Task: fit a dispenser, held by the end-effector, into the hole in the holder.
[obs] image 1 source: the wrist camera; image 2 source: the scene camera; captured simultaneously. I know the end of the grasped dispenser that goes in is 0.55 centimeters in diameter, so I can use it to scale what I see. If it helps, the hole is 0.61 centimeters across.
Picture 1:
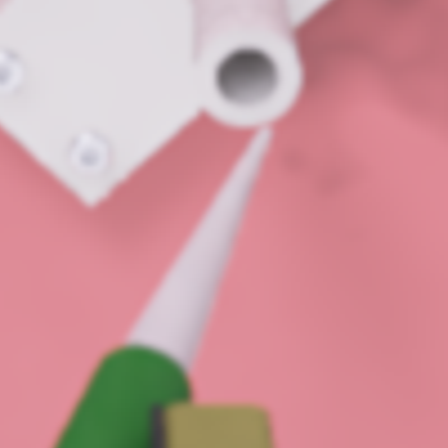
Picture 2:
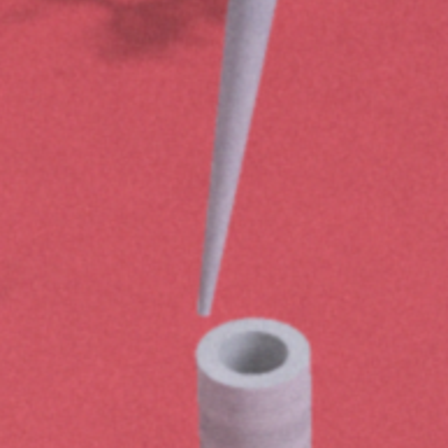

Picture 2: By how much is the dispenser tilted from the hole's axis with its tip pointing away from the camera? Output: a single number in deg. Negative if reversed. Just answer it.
-10
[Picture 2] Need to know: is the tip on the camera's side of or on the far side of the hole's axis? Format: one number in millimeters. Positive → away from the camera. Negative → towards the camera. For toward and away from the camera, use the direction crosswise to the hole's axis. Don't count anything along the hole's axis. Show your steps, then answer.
Picture 2: tip at (203, 312), hole at (253, 352)
Picture 1: tip at (265, 132), hole at (247, 77)
Let g be the gap along the axis, d the offset away from picture 2's camera, and s the offset to the right in picture 2
s ≈ -4.2 mm
In picture 2 it looks 3.5 mm out along the axis: 0.79 g + 0.61 d + 0.01 s = 3.5
In picture 1 it looks 1.2 mm across the axis (right is positive): -0.81 d - 0.59 s = 1.2
Solving: g = 3.3 mm, d = 1.6 mm
Answer: 1.6
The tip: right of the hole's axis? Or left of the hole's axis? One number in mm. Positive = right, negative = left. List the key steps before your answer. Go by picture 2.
Tip at (203, 312), hole at (253, 352)
Gap along the axis ≈ 3.2 mm
Pushed straight in, it lands at (204, 342)
Its miss has a component of 48.9 px left
Scale that way ≈ 11.59 px/mm
Offset = 48.9 / 11.59 = 4.2 mm
Answer: -4.2
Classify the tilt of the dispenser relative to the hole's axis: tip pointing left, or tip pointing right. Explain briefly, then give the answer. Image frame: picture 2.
Tip at (203, 312)
20 mm back along its center line: (236, 100)
If it were straight, that would be at (196, 117)
The difference has a component of 40.3 px right
At about 12.04 px/mm, that's 40.3 / 12.04 = 3.3 mm
Its back end leans asin(3.3 / 20) = 9° that way, so its tip points left
Answer: Left
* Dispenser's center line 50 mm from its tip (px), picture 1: (130, 414)
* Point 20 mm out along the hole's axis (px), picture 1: (256, 168)
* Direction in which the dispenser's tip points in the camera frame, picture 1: [0.27, -0.41, 0.87]
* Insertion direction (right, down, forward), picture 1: [0.04, -0.43, 0.90]
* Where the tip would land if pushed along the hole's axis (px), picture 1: (264, 118)
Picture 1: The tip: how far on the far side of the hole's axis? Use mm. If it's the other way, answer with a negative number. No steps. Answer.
4.4
